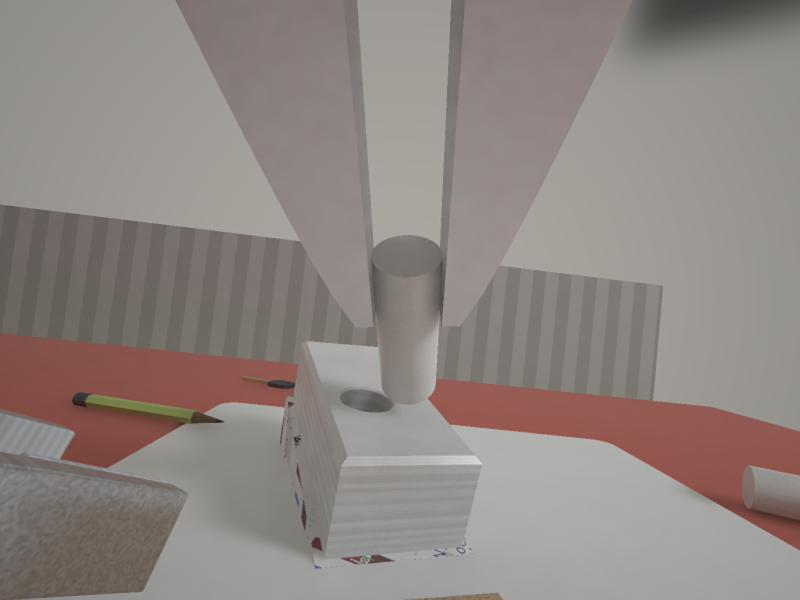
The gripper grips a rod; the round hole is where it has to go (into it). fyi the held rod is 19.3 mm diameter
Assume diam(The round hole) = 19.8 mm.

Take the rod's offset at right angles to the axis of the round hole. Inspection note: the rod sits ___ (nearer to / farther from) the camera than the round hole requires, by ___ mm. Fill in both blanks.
Nearer to, 4 mm

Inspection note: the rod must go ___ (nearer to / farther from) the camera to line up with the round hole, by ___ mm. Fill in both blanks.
Farther from, 4 mm

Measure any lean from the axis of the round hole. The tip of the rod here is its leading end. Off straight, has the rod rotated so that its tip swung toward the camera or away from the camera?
Away from the camera

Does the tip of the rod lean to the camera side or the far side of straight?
It leans to the far side, by 32.4°.

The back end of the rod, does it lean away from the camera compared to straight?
No

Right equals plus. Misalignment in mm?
13 mm

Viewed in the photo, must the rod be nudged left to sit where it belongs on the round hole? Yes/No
Yes

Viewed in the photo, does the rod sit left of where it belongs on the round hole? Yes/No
No

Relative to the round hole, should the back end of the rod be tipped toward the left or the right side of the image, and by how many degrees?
Toward the right side, 8.9 degrees

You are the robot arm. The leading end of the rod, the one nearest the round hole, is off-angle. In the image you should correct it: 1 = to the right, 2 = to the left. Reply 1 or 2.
2

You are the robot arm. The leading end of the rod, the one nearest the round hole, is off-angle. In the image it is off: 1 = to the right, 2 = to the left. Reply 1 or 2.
1
